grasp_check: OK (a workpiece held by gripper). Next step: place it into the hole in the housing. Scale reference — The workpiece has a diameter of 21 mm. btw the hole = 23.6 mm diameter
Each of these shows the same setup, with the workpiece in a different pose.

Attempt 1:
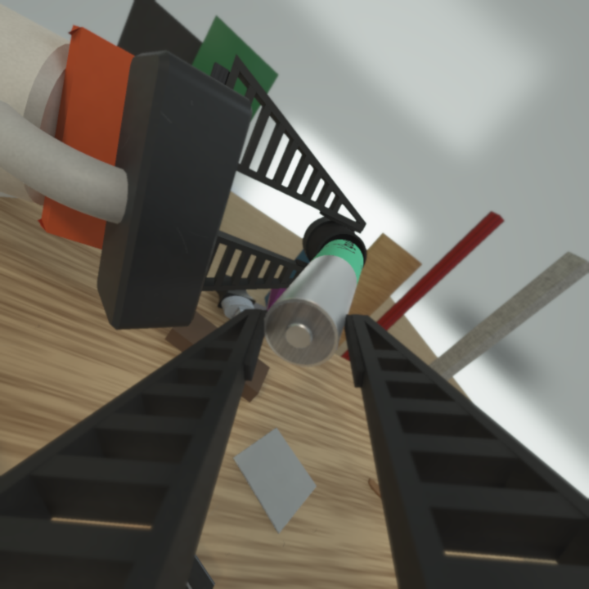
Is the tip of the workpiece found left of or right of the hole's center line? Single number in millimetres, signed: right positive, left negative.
-1.8

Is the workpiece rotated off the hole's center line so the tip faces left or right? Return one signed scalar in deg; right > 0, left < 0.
24

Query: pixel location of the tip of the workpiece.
(340, 261)

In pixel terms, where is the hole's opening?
(341, 257)

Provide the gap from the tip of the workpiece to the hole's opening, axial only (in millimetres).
5.6

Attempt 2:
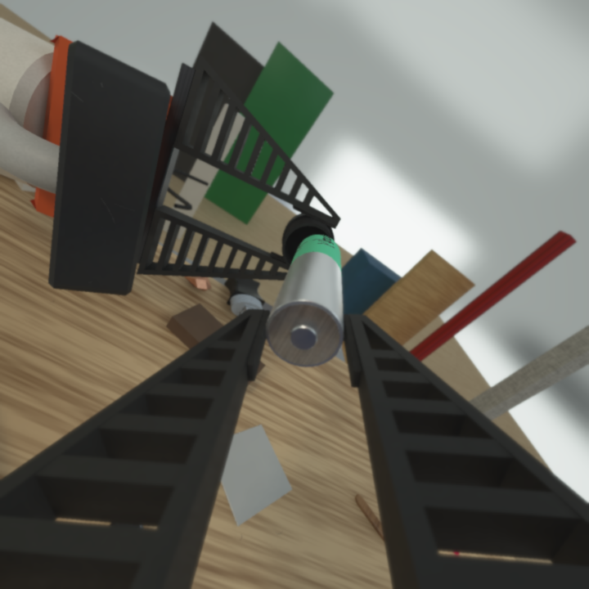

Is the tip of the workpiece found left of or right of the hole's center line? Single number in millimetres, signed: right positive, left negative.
4.7

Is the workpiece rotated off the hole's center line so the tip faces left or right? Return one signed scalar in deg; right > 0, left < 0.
5

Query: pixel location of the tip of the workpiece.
(318, 256)

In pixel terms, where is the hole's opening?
(308, 250)

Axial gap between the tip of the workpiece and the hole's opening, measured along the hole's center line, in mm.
Unclear from nearly end-on: roughly 2 to 17 mm. A look from the side would settle it.

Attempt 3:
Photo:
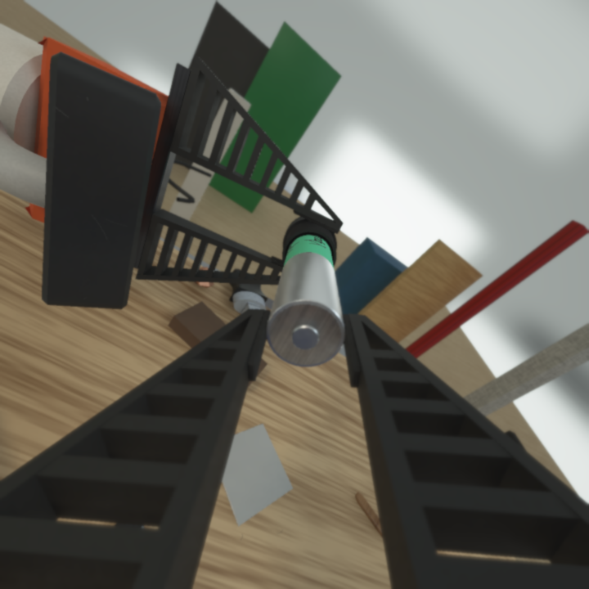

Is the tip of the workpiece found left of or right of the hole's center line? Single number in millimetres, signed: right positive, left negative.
0.0

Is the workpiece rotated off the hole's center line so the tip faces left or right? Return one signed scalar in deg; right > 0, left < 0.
0

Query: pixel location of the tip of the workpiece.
(309, 256)

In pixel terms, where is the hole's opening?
(309, 256)

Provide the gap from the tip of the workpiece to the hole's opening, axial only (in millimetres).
0.2
